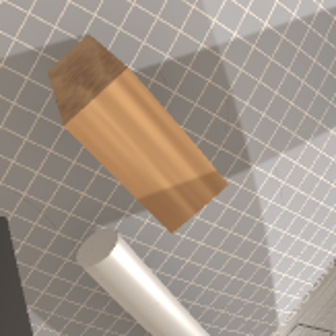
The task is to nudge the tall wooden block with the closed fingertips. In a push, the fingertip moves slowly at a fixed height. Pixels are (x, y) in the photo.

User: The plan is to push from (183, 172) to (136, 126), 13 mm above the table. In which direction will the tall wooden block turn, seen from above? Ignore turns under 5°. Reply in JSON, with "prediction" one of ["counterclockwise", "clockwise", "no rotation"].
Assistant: {"prediction": "no rotation"}
